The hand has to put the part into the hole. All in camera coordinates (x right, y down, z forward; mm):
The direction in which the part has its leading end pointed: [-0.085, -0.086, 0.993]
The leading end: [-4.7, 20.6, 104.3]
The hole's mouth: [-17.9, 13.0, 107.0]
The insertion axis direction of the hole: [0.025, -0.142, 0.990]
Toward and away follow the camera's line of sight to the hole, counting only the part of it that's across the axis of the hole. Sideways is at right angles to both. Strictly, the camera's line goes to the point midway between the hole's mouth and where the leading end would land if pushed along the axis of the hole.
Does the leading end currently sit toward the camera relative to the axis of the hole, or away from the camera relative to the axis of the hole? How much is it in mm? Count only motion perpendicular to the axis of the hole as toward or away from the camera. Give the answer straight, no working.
1.2 mm away
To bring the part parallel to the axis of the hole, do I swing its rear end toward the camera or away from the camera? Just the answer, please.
Away
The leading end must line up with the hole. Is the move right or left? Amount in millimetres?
15.0 mm left
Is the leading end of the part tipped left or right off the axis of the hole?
Left
